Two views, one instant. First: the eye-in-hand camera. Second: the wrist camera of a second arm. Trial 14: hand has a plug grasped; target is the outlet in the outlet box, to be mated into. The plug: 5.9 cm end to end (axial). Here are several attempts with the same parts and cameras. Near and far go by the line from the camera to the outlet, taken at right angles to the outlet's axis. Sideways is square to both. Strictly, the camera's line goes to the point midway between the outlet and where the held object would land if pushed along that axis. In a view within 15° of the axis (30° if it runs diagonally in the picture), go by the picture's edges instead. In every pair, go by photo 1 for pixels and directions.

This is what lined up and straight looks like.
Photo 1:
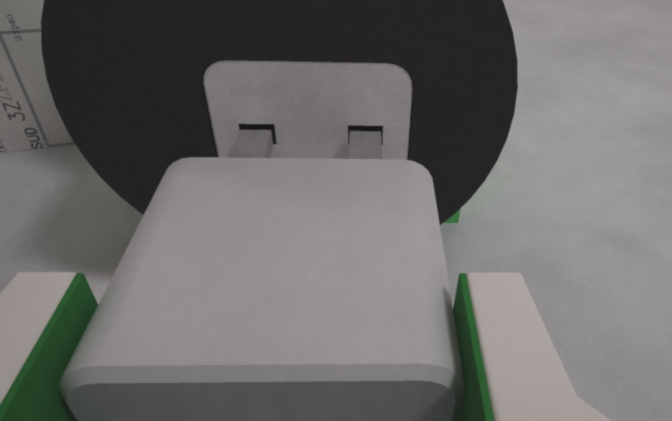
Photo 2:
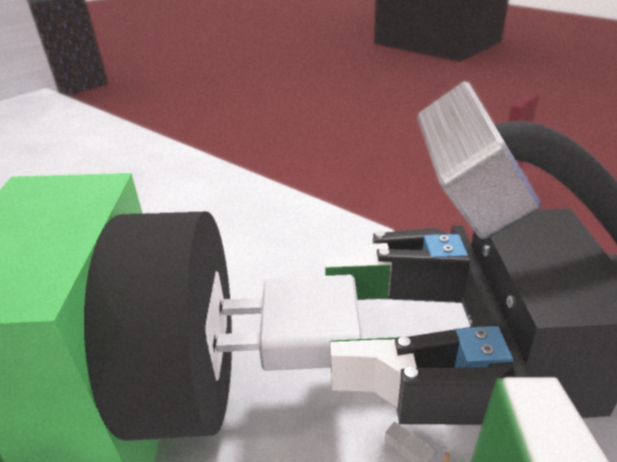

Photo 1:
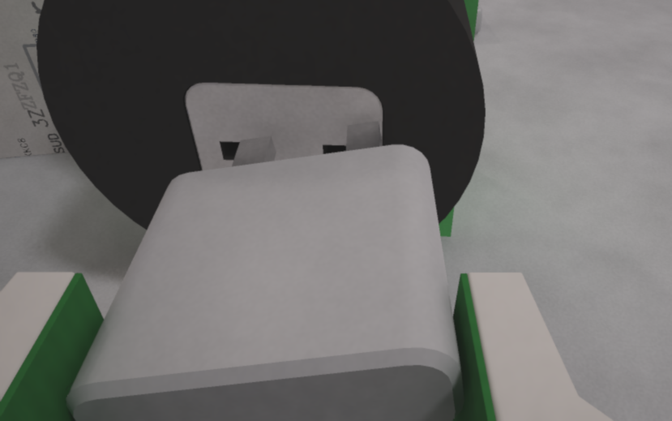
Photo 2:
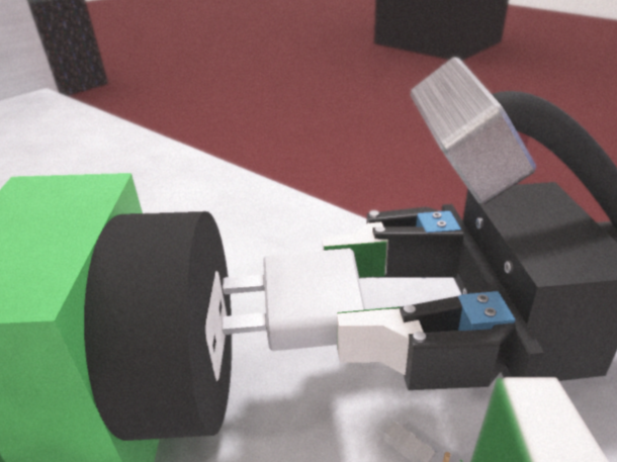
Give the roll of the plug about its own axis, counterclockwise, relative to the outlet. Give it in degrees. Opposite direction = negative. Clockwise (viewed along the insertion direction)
9
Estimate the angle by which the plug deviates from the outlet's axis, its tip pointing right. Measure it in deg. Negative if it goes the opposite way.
-4
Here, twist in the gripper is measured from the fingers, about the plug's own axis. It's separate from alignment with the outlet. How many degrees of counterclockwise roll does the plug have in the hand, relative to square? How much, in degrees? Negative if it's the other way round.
10
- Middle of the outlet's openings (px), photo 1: x=288, y=152
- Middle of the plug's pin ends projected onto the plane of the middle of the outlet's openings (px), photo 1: x=313, y=131
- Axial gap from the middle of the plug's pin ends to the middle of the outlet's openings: 2.5 mm

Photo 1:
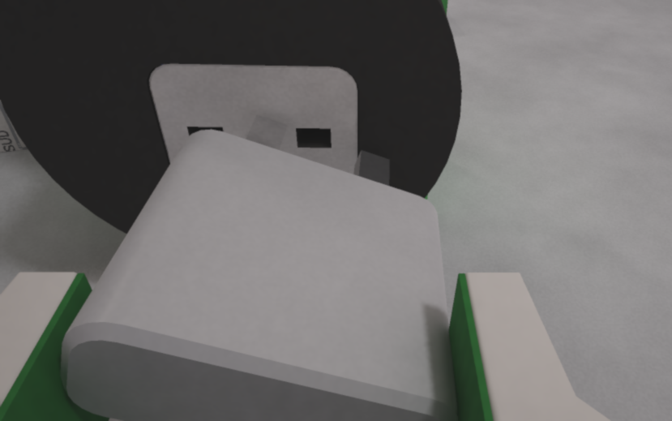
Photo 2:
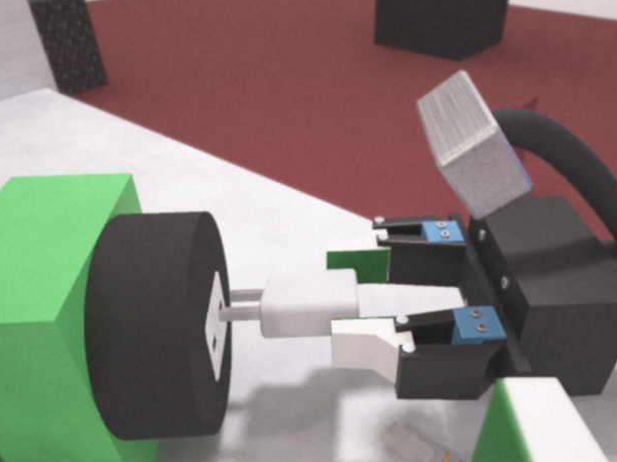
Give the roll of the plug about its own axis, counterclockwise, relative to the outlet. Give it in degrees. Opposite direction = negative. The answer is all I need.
-20
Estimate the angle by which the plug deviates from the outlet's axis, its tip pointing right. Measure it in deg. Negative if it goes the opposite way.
3
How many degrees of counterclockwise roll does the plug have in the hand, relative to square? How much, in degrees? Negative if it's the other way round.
-20
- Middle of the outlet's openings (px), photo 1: x=260, y=137
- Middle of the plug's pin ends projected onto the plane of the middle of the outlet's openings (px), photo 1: x=322, y=139
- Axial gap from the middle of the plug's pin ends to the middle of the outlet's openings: 1.9 mm

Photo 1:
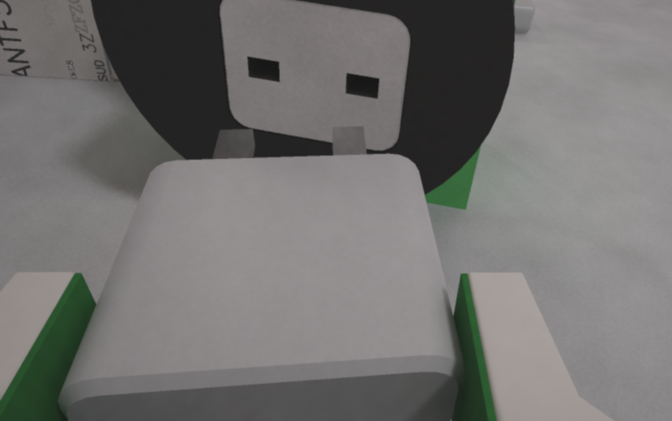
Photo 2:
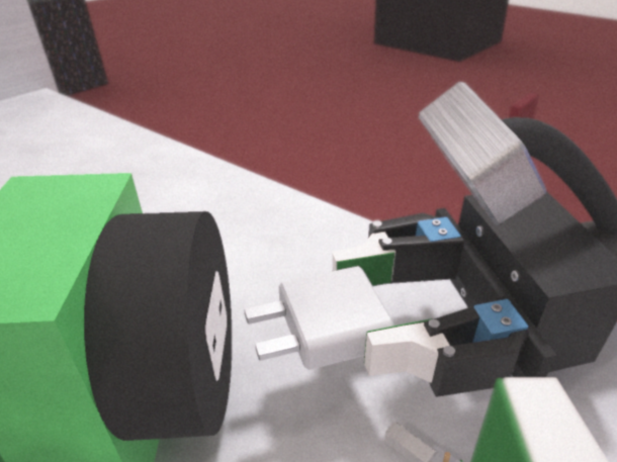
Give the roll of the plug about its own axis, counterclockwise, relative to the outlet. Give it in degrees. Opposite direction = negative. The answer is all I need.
3
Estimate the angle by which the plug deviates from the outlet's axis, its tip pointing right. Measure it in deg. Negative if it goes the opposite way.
-15
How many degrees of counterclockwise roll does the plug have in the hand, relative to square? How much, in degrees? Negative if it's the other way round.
0
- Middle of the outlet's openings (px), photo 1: x=312, y=77
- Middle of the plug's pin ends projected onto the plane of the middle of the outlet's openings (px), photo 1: x=312, y=104
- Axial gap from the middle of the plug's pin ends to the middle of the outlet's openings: 13.3 mm

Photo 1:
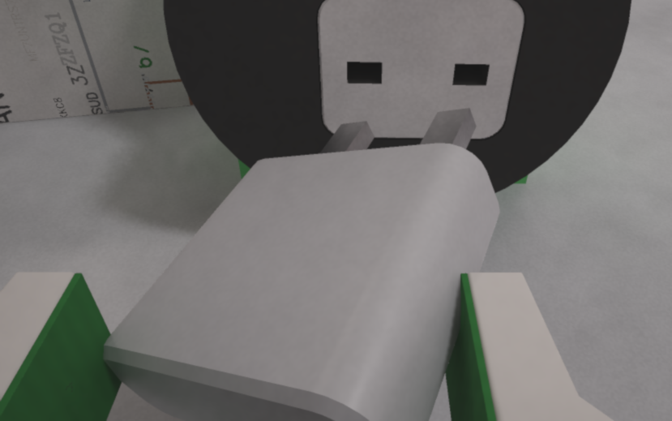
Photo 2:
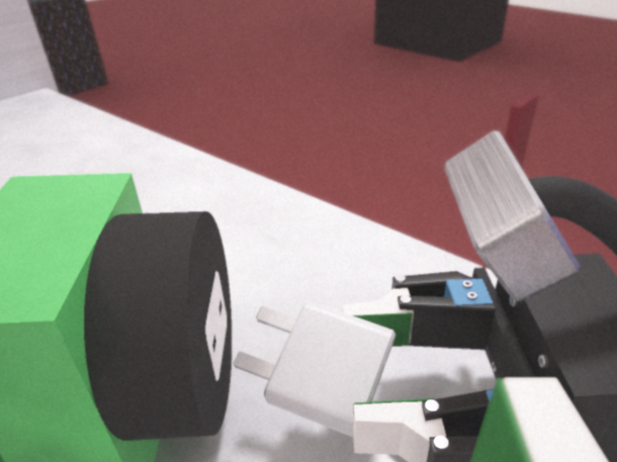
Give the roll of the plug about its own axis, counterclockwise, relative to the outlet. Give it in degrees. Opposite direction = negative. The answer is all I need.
25
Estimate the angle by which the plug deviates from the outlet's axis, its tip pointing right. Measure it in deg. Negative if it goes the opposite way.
25
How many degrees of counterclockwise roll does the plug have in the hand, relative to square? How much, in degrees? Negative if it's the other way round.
27
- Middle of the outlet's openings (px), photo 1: x=417, y=73
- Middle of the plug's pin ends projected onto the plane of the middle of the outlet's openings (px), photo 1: x=402, y=92
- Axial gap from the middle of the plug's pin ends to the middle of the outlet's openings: 12.5 mm
